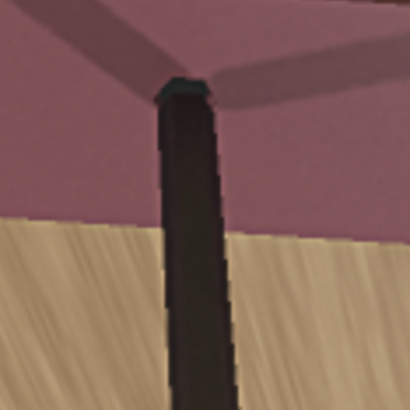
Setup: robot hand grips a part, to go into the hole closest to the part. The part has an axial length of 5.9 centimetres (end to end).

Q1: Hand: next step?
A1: Twist the part 5° clockwise, as seen from its rear end. Then guide it straight in.
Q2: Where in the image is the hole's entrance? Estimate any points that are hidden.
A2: (184, 101)
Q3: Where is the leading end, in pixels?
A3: (185, 110)
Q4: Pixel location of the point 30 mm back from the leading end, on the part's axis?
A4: (201, 353)
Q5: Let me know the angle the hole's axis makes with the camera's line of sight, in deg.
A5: 37°
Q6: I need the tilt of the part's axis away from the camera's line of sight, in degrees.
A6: 37°
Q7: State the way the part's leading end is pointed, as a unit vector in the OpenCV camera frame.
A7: [0.00, -0.70, 0.72]
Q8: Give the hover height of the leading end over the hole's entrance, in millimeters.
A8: 1.6 mm
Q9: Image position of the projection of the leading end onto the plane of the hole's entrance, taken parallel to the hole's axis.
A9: (184, 99)
